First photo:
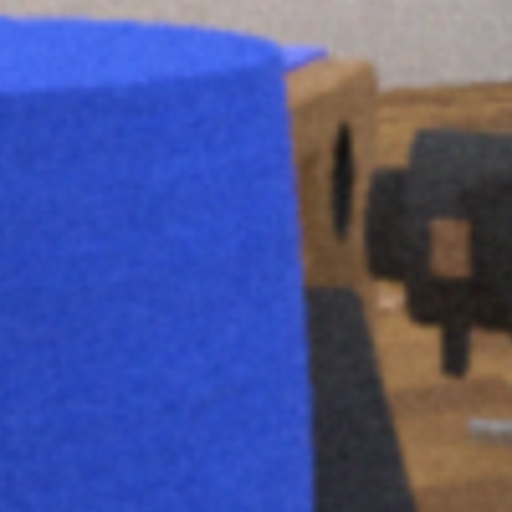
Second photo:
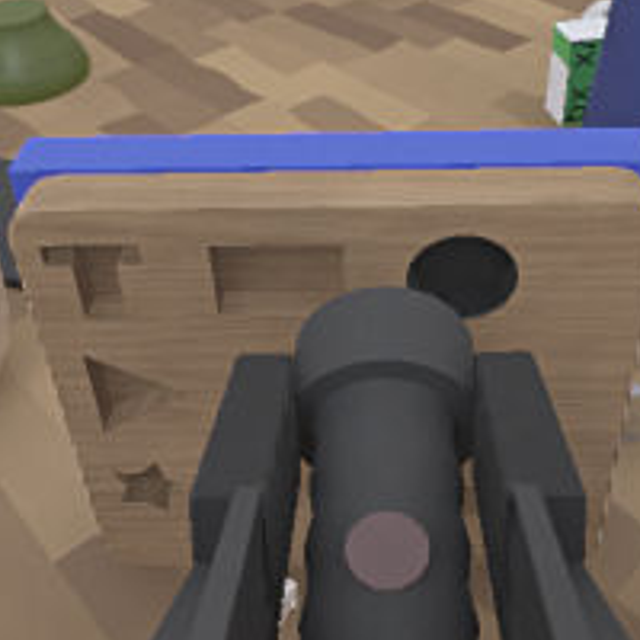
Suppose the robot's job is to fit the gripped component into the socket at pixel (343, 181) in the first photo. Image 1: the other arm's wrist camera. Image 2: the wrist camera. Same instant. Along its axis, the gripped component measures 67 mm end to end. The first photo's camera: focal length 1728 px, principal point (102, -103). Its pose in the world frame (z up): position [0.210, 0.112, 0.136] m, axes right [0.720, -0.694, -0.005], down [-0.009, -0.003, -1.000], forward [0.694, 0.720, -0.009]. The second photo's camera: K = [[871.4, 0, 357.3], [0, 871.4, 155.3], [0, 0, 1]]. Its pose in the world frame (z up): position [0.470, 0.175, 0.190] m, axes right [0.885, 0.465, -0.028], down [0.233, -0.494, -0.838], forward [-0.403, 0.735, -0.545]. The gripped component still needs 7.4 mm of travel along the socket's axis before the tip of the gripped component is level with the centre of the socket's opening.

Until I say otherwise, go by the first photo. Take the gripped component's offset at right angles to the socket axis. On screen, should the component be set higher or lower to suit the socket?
higher
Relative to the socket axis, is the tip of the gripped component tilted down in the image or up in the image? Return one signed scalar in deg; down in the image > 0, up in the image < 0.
0.0
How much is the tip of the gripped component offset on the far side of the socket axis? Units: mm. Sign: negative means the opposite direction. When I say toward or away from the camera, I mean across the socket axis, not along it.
-13
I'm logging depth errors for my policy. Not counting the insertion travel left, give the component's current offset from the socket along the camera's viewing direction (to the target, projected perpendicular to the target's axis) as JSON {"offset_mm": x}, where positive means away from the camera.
{"offset_mm": -13}
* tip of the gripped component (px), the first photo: (373, 223)
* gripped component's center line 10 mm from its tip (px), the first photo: (440, 227)
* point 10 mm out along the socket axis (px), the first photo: (405, 184)
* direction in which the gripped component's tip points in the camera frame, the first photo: [-0.94, 0.00, 0.33]
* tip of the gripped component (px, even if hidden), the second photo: (383, 325)
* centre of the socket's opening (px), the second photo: (462, 279)
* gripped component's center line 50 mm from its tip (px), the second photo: (388, 615)
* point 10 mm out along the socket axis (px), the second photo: (467, 319)
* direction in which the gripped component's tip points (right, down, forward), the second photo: [0.01, -0.55, 0.84]
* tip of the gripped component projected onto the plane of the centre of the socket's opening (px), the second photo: (383, 296)
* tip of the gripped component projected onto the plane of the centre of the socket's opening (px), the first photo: (325, 220)
